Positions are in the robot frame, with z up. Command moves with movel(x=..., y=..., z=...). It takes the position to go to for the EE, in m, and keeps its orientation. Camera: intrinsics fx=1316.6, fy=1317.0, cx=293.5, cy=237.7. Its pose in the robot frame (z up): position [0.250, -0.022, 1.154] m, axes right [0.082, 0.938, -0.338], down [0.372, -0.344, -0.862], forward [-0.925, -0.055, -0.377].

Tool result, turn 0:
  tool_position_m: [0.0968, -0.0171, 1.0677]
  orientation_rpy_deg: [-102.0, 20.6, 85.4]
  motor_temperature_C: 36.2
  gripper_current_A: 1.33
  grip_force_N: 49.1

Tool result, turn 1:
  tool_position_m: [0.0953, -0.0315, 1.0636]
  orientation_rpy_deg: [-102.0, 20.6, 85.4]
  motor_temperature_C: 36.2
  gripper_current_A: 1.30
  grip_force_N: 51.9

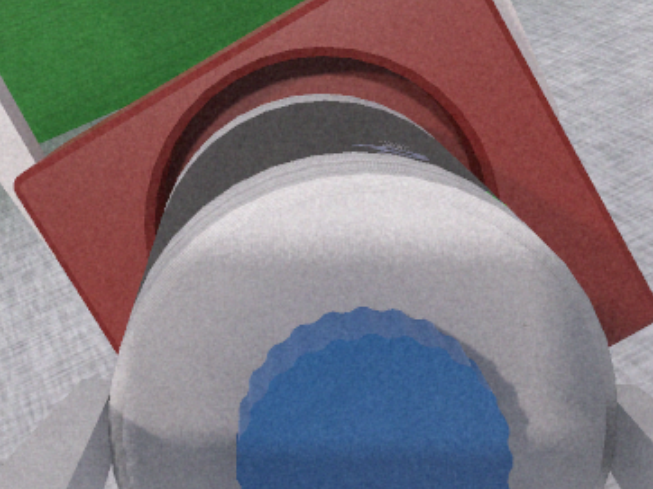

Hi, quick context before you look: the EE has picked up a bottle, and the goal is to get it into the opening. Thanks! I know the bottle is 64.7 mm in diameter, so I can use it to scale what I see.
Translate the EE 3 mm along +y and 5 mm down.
movel(x=0.0953, y=-0.0285, z=1.0586)
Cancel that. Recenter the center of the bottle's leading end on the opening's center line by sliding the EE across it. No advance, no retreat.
movel(x=0.0948, y=-0.0296, z=1.0660)
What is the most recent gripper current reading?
1.30 A
